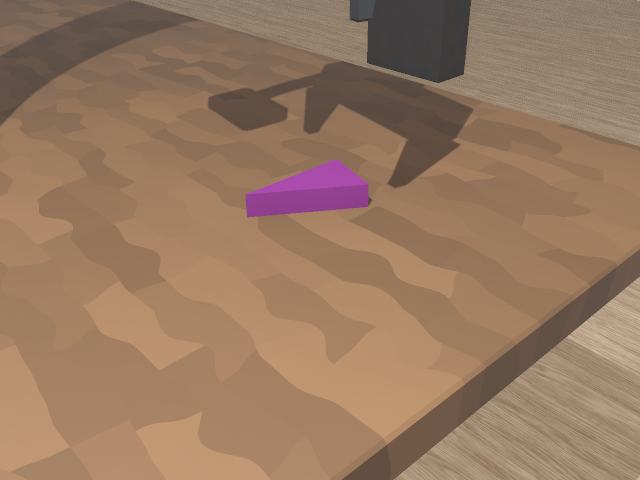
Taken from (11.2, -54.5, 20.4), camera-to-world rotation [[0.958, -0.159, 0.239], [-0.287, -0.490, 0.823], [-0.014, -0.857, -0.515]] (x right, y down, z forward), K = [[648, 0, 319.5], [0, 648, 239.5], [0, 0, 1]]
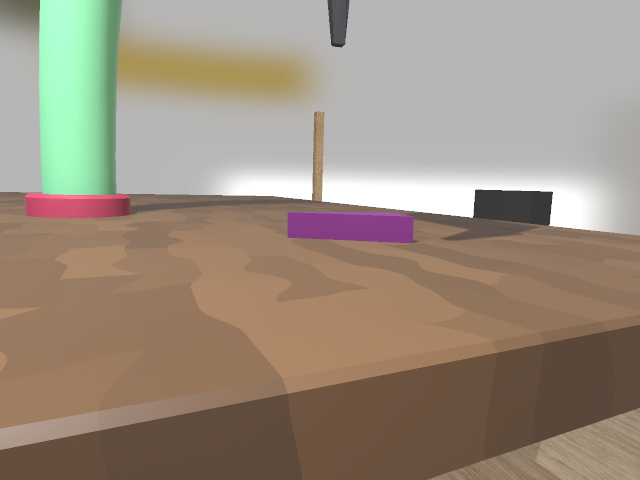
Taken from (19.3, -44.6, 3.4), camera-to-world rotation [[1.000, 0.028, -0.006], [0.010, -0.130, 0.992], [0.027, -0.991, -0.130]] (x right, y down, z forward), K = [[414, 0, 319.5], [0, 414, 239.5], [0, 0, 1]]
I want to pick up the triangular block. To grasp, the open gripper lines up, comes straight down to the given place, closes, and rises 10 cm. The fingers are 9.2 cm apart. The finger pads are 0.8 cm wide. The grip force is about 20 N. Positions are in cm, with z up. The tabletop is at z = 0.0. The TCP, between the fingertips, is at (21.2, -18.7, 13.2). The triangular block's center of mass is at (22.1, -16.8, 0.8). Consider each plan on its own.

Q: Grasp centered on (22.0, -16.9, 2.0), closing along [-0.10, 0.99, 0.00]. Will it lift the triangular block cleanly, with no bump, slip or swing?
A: No.

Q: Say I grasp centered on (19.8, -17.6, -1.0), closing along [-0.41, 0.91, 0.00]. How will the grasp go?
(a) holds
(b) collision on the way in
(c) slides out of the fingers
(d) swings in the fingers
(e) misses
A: b

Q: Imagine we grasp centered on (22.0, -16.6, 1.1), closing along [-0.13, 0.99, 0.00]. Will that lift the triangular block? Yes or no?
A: Yes

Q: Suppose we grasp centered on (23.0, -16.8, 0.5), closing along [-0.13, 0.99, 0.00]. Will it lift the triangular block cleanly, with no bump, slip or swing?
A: Yes.

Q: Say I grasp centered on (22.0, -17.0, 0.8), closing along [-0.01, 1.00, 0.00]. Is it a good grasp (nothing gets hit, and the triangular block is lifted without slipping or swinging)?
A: Yes
